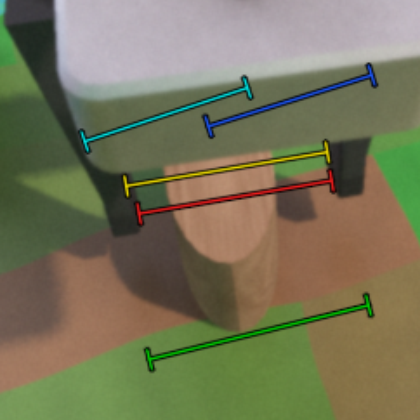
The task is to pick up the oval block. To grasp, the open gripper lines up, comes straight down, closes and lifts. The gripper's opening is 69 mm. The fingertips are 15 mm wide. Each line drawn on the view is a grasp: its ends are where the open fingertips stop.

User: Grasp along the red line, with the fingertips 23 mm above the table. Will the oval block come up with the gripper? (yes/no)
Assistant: yes
